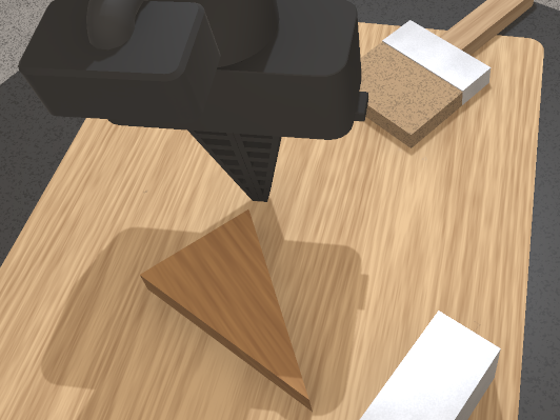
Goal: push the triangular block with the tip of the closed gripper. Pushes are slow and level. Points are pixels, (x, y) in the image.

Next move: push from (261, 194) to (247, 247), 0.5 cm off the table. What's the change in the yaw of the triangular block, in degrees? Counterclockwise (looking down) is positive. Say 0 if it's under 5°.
0
